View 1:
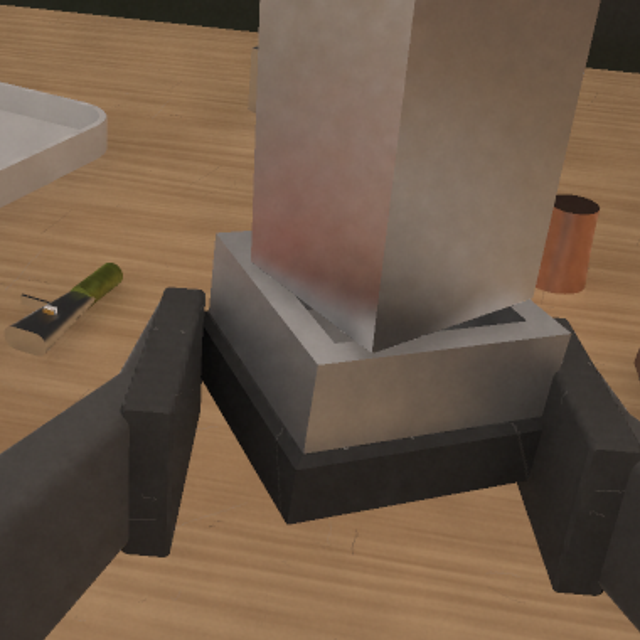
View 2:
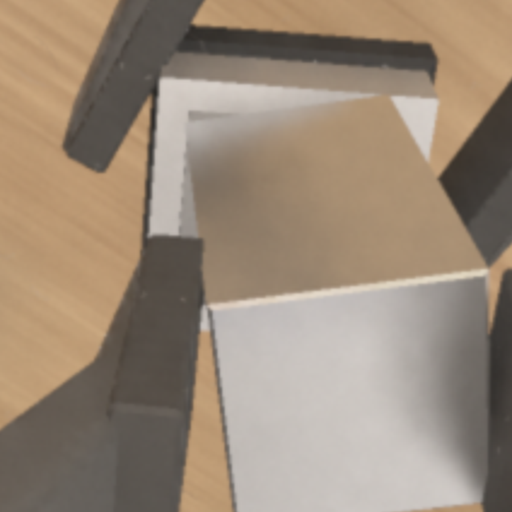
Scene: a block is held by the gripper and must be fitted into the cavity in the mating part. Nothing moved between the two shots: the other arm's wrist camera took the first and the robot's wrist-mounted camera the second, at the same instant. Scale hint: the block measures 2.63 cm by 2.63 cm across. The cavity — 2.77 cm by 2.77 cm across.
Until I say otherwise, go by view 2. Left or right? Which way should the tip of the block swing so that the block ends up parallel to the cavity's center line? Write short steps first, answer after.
Tip at [294, 202]
50 mm back along its center line: [348, 383]
If it were straight, that would be at [311, 379]
The difference has a component of 36.0 px right
At about 10.02 px/mm, that's 36.0 / 10.02 = 3.6 mm
Its back end leans asin(3.6 / 50) = 4° that way, so its tip points left
=> Right
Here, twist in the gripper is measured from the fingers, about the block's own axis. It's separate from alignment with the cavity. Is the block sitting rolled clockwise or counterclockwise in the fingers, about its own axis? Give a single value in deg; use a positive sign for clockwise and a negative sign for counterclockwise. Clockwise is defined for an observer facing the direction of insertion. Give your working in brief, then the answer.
Across its tip, its midline runs from [199, 215] to [390, 189]
Square in the fingers, that would run from [198, 197] to [389, 207]
So it's rolled about 11° counterclockwise
=> -11
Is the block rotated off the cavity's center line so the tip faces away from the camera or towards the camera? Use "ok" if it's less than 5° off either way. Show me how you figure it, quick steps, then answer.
Tip at [294, 202]
50 mm back along its center line: [348, 383]
If it were straight, that would be at [311, 379]
The difference has a component of 7.6 px away from the camera
At about 8.68 px/mm, that's 7.6 / 8.68 = 0.9 mm
Its back end leans asin(0.9 / 50) = 1° that way, so its tip points towards the camera
=> ok
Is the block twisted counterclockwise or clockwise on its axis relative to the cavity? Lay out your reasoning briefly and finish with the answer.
Across its tip, its midline runs from [199, 215] to [390, 189]
Matched to the cavity, that would run from [198, 197] to [389, 207]
So it's rolled about 11° counterclockwise
=> Counterclockwise
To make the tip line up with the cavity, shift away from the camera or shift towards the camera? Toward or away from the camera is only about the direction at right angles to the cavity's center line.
Away
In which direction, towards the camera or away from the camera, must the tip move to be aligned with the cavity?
Away
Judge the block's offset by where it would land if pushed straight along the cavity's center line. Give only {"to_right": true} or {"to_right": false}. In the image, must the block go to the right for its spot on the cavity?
{"to_right": false}
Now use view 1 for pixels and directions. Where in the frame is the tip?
[387, 282]
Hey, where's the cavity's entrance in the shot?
[383, 280]
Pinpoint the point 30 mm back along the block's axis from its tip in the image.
[417, 51]
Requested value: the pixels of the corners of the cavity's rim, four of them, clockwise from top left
[251, 243], [421, 230], [527, 321], [334, 343]
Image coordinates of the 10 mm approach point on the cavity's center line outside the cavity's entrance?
[396, 211]
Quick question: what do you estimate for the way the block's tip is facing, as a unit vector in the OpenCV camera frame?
[-0.02, 0.82, 0.57]
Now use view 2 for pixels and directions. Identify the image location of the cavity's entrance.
[283, 218]
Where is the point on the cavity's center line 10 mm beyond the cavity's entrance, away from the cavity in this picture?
[285, 246]
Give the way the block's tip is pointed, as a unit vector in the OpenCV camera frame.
[-0.01, -0.49, 0.87]
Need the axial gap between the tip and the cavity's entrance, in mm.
1.3 mm
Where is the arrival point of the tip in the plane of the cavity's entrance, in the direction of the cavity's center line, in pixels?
[293, 198]
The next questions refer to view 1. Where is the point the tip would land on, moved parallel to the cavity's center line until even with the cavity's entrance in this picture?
[386, 290]
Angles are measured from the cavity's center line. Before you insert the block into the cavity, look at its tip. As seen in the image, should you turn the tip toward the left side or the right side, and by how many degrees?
The left side, 4 degrees
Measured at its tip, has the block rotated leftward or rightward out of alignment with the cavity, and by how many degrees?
Rightward, 4°
